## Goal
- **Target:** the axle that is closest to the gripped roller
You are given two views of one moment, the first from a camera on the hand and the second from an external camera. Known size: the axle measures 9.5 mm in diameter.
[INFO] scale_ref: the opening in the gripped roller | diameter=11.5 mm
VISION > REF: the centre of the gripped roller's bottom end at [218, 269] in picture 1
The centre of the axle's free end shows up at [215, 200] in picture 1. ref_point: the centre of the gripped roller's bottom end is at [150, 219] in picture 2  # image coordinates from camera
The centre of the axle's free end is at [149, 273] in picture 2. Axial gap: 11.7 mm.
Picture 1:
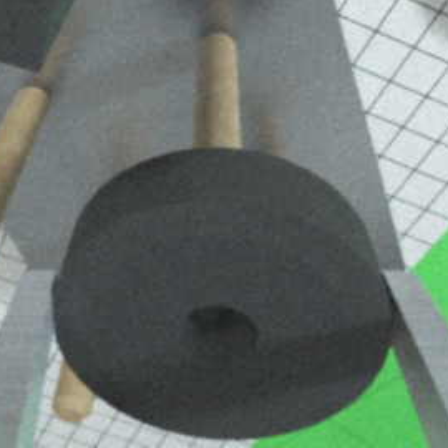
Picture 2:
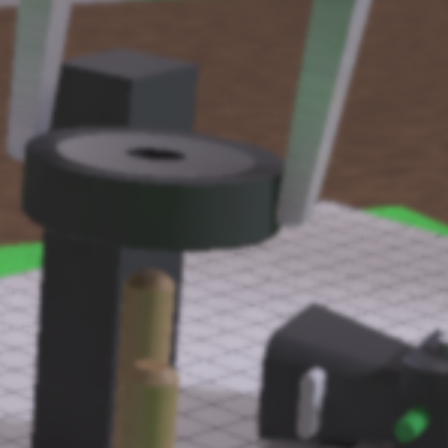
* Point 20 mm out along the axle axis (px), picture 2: [157, 171]
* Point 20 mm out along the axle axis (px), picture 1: [214, 293]
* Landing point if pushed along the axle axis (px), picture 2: [146, 279]
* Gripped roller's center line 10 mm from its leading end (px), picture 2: [154, 167]
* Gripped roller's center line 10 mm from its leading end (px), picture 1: [218, 319]
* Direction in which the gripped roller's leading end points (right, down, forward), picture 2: [-0.06, 0.98, 0.20]
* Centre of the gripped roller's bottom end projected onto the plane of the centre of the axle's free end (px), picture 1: [218, 217]

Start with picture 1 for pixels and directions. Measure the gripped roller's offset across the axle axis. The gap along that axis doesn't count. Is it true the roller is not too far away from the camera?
No

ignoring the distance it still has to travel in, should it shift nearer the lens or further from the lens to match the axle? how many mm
nearer the lens, 4 mm

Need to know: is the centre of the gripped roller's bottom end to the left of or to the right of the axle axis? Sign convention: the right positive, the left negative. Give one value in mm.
1

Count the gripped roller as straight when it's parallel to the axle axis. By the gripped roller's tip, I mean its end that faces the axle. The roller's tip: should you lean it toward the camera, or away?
toward
